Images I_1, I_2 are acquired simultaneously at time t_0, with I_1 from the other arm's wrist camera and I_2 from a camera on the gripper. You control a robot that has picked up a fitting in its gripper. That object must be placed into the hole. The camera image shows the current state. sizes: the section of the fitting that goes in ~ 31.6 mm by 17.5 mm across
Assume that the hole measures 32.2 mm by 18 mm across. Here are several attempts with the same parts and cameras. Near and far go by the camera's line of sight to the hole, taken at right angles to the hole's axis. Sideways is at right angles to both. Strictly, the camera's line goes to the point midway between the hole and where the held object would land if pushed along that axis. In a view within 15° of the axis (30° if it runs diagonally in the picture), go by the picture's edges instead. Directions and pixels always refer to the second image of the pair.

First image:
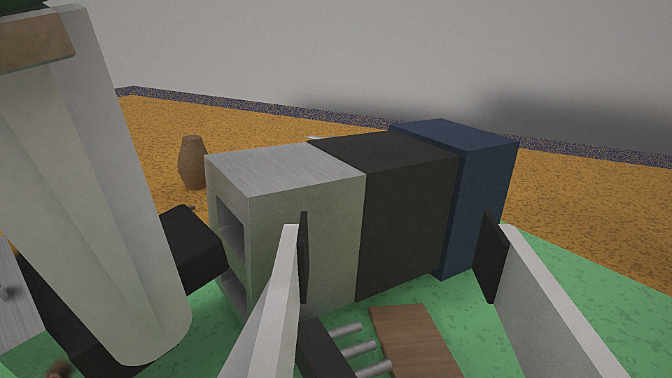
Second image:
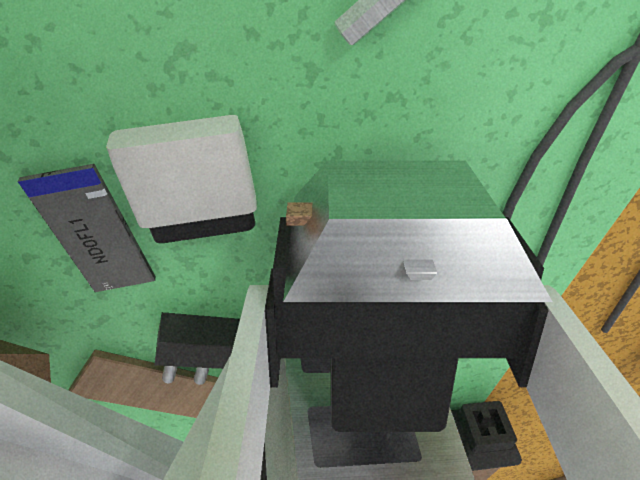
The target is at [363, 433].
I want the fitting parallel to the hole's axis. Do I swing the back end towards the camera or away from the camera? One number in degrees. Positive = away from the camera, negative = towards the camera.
-6

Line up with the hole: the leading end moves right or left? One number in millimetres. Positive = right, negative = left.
-2

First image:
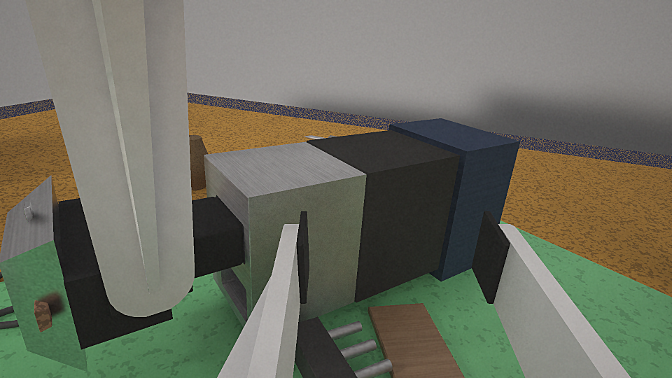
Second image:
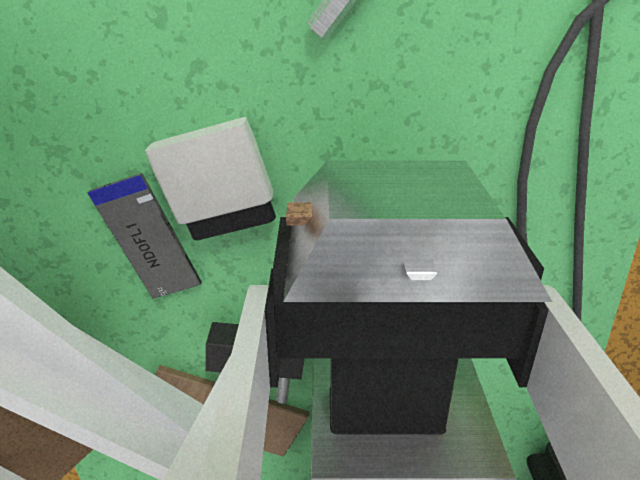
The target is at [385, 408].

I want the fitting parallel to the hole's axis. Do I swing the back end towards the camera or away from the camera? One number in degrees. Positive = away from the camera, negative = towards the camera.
0

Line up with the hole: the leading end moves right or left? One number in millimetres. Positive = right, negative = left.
0

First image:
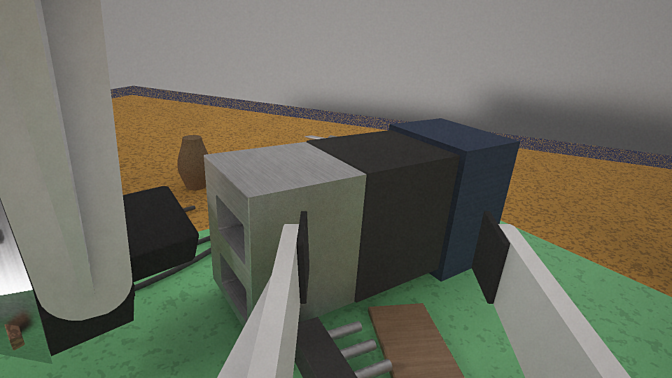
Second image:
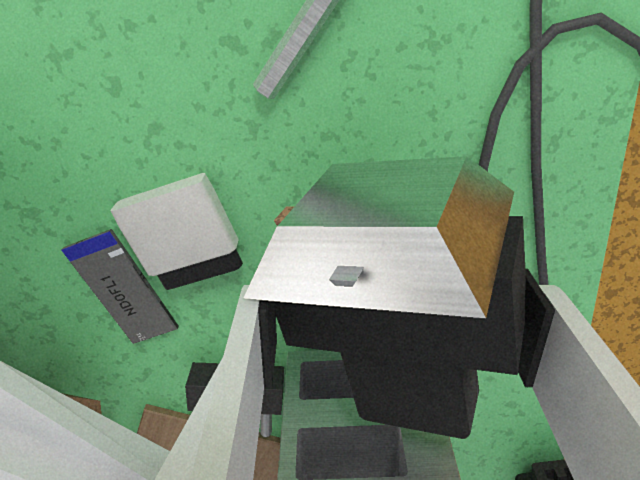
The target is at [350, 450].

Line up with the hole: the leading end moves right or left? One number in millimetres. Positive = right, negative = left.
-20

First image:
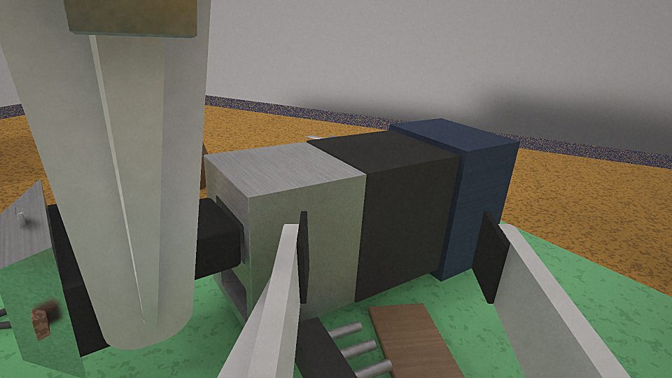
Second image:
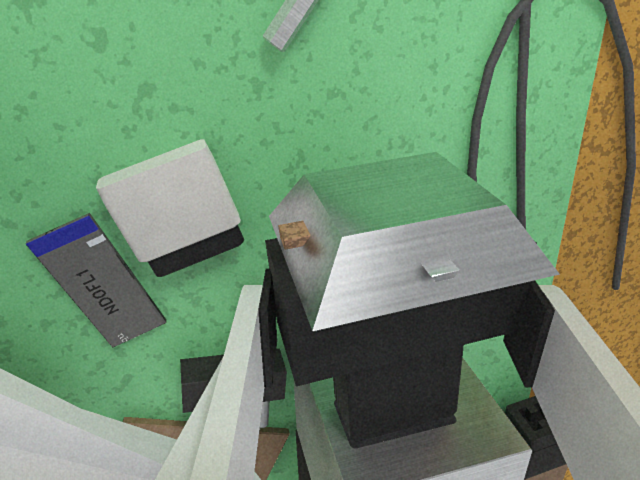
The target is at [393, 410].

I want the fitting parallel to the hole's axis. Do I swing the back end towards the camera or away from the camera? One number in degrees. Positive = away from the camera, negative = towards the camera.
1

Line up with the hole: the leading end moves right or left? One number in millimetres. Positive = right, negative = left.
0
